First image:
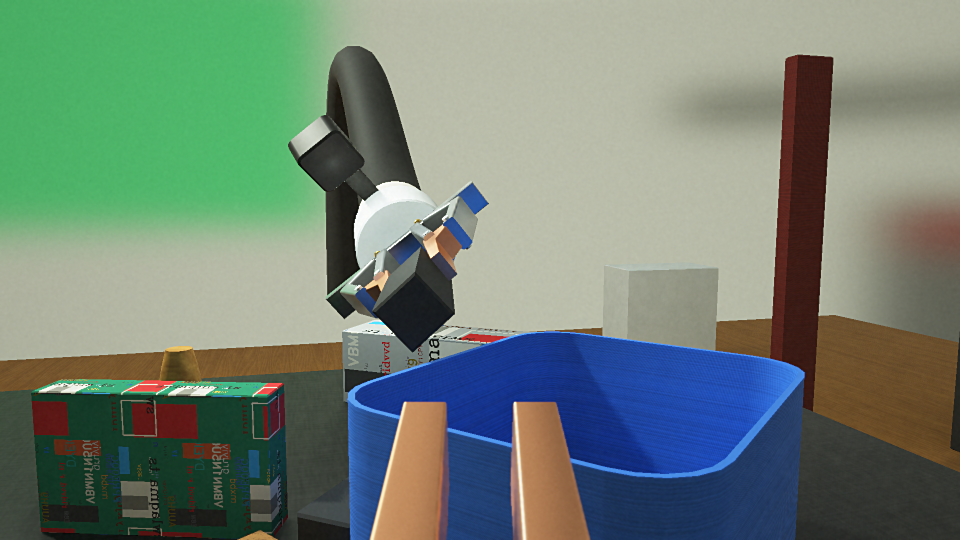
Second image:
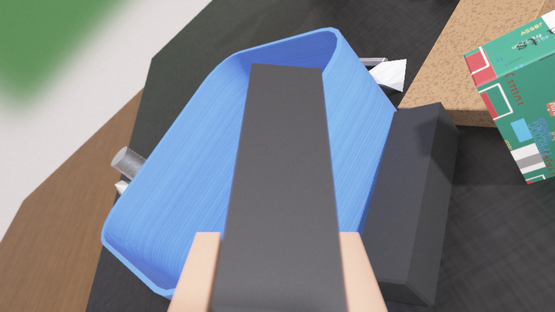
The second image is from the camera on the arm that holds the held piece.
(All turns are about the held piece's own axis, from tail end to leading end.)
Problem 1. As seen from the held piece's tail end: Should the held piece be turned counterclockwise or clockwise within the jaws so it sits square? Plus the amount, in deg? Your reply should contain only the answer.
counterclockwise, 4°

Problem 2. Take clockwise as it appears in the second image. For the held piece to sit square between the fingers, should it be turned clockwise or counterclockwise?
counterclockwise

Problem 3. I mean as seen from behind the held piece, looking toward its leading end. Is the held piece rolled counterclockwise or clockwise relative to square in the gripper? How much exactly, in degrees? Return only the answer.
clockwise, 4°
